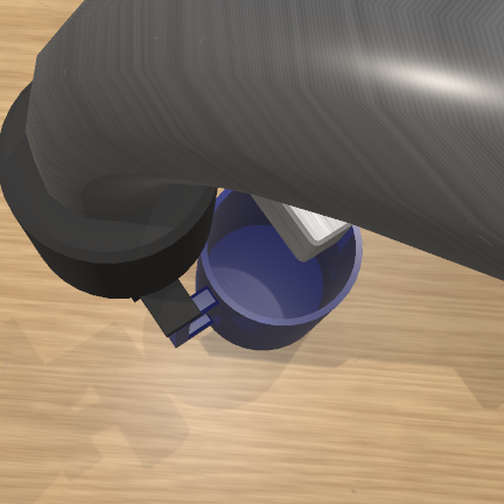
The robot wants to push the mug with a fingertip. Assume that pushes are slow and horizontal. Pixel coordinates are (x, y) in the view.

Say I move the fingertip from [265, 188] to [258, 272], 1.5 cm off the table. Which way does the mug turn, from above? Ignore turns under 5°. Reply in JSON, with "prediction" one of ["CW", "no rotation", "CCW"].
{"prediction": "no rotation"}
